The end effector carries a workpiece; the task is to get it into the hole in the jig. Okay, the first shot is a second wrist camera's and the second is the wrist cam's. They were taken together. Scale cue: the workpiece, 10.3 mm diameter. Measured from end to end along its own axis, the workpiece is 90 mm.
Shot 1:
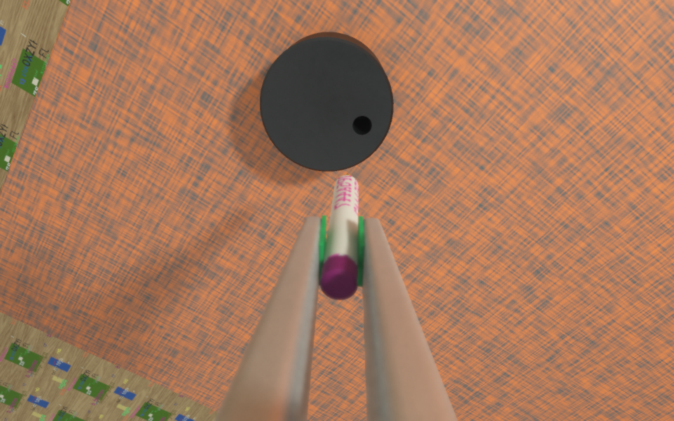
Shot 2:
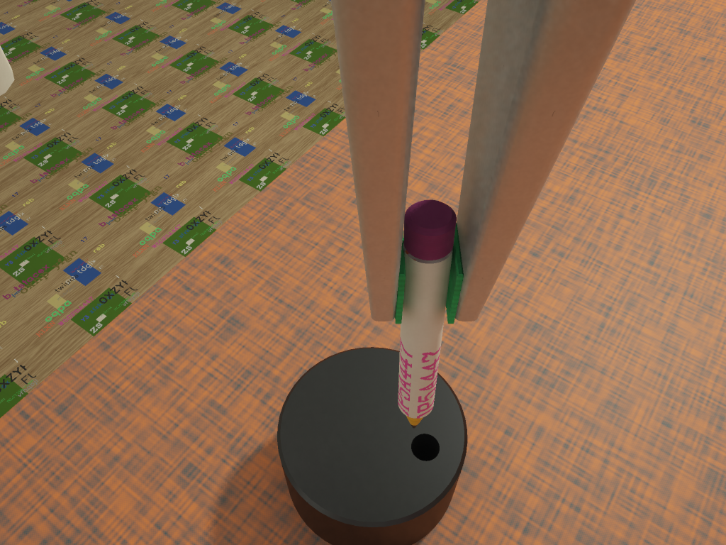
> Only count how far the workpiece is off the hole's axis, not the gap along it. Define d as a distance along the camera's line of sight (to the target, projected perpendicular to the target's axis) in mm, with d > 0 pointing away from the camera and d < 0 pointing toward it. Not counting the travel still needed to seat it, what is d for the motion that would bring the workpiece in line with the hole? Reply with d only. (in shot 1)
-11
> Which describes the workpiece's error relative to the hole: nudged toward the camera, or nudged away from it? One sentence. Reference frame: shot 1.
It's nudged away from the camera.
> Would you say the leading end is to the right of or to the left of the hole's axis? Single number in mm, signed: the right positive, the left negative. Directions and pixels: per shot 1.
-9
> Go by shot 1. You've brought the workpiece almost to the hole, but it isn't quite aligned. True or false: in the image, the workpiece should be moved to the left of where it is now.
False
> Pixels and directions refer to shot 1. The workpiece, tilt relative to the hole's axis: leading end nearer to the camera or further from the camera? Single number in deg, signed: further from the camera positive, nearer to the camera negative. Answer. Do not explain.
+3
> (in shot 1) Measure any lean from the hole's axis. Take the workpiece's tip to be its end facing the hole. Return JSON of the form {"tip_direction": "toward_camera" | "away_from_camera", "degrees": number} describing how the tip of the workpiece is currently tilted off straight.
{"tip_direction": "away_from_camera", "degrees": 3}
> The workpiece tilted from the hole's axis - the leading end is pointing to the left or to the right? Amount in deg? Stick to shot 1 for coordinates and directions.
1° right
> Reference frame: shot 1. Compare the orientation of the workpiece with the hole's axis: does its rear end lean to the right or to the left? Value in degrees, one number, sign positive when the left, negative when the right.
+1
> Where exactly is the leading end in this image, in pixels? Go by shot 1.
[347, 174]
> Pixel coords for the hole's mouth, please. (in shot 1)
[362, 125]
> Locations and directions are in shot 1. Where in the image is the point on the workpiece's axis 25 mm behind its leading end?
[345, 195]
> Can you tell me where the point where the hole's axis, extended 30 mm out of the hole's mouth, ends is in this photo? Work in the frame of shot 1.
[364, 142]
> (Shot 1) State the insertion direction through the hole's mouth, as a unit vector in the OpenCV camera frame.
[0.02, -0.46, 0.89]
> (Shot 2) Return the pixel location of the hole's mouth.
[425, 447]
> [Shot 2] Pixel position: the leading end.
[413, 426]
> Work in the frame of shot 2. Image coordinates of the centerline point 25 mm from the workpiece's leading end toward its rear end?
[417, 384]
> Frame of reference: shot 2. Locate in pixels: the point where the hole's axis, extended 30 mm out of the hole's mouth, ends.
[432, 411]
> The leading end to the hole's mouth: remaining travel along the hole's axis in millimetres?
43 mm
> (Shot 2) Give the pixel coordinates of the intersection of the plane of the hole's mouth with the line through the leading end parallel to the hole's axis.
[406, 477]
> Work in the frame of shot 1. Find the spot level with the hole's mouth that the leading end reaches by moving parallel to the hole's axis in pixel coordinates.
[347, 145]
